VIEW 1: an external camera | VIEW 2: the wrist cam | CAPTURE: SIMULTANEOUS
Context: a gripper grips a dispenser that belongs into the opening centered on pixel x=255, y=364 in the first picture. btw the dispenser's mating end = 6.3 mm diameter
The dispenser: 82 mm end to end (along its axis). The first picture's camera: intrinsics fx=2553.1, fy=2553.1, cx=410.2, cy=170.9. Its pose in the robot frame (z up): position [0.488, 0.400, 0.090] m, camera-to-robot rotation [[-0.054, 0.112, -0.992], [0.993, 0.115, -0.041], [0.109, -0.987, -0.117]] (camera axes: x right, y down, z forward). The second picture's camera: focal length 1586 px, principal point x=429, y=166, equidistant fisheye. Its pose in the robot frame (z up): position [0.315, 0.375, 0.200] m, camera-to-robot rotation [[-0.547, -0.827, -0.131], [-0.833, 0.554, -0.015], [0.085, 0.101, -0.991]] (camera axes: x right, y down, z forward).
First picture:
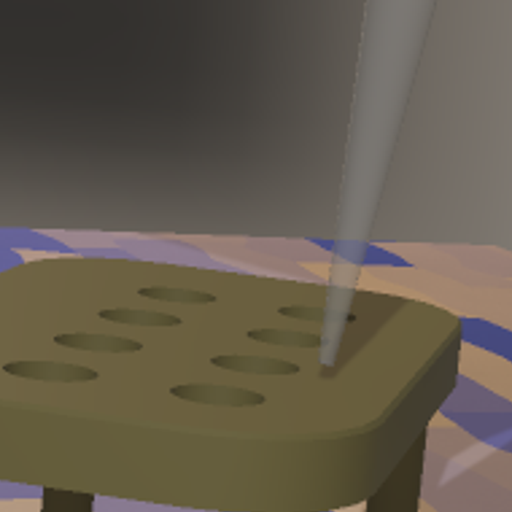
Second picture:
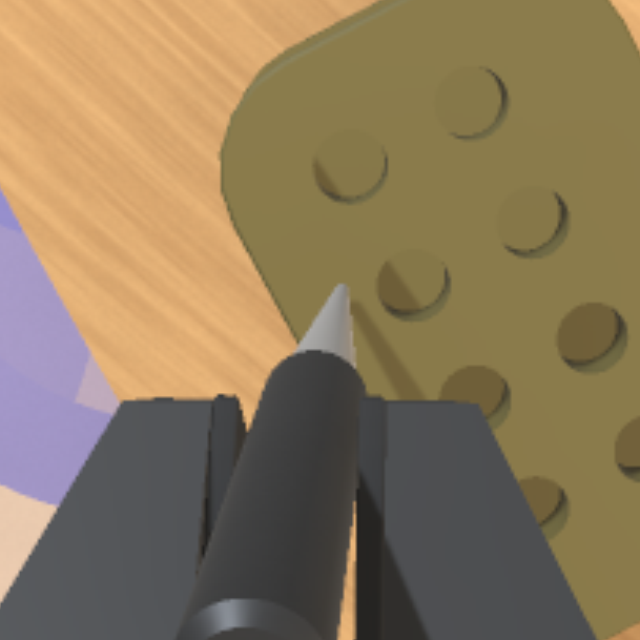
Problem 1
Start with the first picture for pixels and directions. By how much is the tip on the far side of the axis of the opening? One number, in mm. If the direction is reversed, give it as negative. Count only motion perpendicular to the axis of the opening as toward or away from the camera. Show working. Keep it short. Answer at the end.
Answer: Tip at x=325, y=363, opening at x=255, y=364
Gap along the axis ≈ 1.6 mm
Pushed straight in, it lands at x=323, y=382
Its miss has a component of 10.8 px toward the camera
Scale that way ≈ 2.52 px/mm
Offset = 10.8 / 2.52 = 4.3 mm
Answer: -4.3

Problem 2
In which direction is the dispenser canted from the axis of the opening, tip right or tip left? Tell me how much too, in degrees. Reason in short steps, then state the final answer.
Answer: Tip at x=325, y=363
20 mm back along its center line: x=377, y=116
If it were straight, that would be at x=353, y=112
The difference has a component of 24.4 px right
At about 12.84 px/mm, that's 24.4 / 12.84 = 1.9 mm
Its back end leans asin(1.9 / 20) = 5° that way, so its tip points left
Answer: 5° left
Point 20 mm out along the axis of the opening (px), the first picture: x=281, y=118
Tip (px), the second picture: x=341, y=290
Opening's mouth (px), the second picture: x=413, y=285
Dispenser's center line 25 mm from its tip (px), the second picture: x=325, y=359
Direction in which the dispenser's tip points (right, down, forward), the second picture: [0.00, -0.15, 0.99]
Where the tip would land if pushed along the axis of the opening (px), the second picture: x=341, y=287

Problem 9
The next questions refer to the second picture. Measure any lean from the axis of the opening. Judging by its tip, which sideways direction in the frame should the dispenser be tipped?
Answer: Left

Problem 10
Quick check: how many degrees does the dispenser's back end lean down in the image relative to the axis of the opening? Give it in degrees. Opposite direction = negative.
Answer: 3

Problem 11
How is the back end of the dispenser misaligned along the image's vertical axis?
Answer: Tilted down
